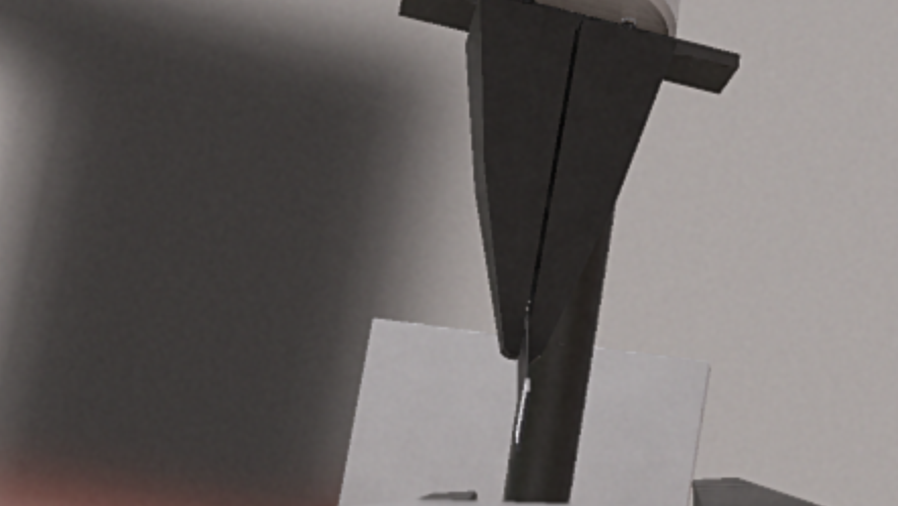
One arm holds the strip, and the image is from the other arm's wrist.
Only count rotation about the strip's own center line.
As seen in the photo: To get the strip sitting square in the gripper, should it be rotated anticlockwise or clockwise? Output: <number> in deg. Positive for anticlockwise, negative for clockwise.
-5
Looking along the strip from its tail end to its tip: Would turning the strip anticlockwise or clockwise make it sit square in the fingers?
anticlockwise
